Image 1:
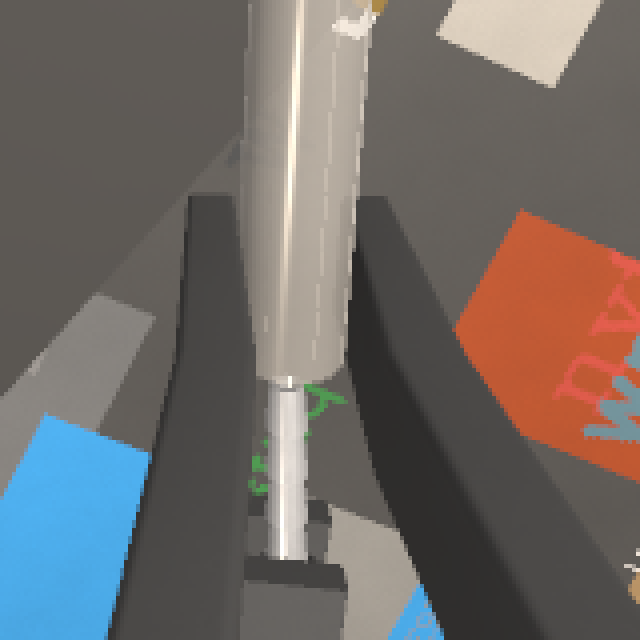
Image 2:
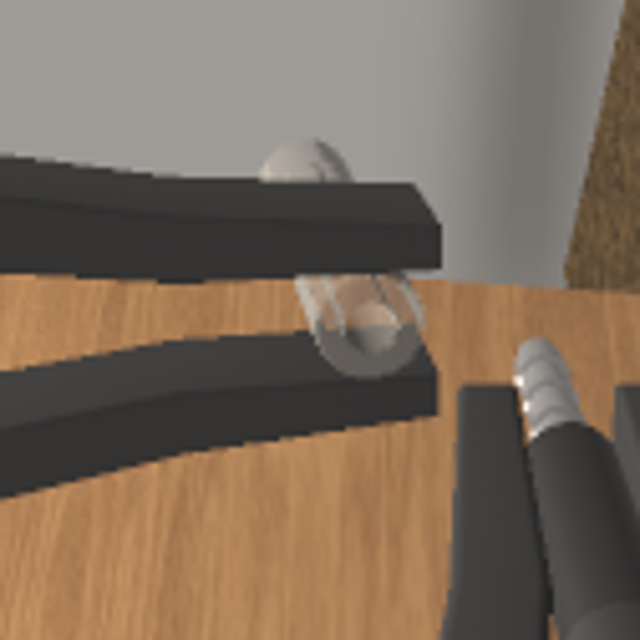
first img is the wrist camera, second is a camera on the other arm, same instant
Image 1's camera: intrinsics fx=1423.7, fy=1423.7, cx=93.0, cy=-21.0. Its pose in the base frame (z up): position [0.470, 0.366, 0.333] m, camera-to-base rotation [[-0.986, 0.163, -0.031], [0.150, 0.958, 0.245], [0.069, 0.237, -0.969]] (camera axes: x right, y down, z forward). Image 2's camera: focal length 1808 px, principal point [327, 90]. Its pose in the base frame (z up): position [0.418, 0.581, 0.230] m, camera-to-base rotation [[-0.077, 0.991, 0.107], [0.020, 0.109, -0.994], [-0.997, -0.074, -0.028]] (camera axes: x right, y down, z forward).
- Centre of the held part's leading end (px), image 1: [288, 352]
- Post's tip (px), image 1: [286, 383]
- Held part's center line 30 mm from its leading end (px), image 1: [307, 40]
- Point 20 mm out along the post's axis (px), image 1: [286, 191]
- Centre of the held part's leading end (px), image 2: [371, 328]
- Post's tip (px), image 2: [537, 356]
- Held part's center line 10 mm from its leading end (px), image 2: [351, 286]
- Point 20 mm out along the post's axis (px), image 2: [513, 275]
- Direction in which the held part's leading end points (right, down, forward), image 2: [0.15, 0.26, -0.96]
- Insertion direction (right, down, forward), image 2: [-0.01, 0.23, -0.97]
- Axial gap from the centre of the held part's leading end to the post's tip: 10 mm
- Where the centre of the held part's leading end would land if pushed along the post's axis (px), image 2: [373, 373]
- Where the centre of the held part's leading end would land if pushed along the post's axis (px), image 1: [288, 457]
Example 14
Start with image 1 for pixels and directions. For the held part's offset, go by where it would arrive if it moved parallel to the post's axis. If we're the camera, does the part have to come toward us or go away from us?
away from us
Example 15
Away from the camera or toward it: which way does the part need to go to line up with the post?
away
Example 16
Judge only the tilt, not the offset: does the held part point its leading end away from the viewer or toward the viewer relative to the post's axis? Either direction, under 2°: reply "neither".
Away
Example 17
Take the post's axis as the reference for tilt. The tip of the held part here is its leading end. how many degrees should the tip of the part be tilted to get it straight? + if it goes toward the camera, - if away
+8.7°
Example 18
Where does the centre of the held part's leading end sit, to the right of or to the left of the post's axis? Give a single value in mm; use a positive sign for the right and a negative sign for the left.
0
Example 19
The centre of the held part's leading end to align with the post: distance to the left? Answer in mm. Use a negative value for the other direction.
0
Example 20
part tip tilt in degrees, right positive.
-2.9
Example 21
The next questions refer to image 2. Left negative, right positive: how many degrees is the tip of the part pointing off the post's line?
8.5°
